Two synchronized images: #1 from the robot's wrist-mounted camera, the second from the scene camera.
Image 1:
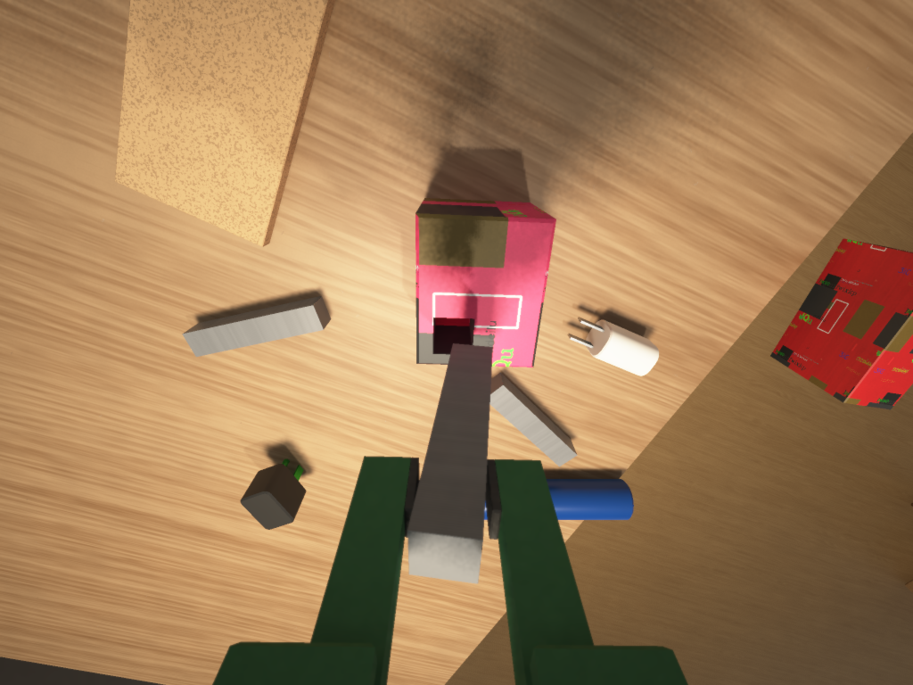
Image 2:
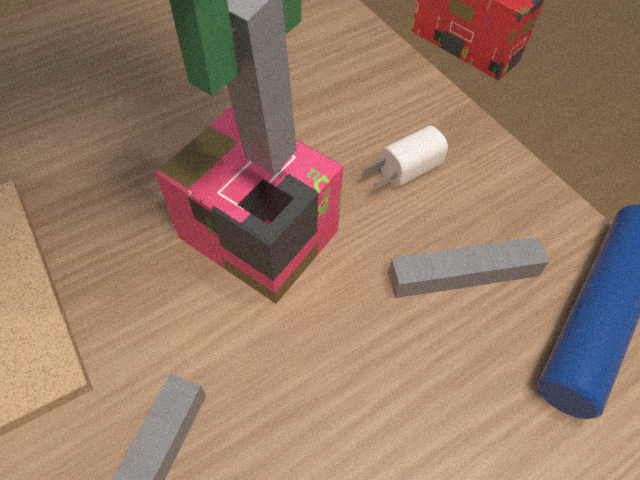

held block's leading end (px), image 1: (471, 362)
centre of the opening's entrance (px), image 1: (453, 336)
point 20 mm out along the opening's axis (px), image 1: (453, 355)
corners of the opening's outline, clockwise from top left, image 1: (433, 317), (474, 318), (472, 355), (432, 353)
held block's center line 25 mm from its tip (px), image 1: (466, 396)
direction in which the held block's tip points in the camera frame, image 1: [0.11, -0.48, 0.87]
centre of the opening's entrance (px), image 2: (265, 201)
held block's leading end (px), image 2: (271, 154)
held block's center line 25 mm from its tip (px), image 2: (265, 119)
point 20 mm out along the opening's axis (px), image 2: (263, 175)
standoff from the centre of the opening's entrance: 2.7 cm
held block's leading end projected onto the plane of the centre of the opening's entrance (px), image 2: (274, 190)
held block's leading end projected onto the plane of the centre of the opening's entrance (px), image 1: (469, 335)
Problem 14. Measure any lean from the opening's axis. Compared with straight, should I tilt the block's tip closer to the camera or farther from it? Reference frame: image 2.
Closer to the camera.
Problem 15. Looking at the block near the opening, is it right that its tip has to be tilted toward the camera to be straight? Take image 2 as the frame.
Yes
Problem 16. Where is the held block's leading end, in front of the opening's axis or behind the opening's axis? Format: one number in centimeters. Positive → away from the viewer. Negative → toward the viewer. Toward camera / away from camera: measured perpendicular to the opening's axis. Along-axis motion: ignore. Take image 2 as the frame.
0.7
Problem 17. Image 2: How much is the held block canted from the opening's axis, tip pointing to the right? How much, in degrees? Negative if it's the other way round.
3
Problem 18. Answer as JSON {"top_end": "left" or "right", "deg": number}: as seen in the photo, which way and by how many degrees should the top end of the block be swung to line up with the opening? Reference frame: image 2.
{"top_end": "right", "deg": 3}
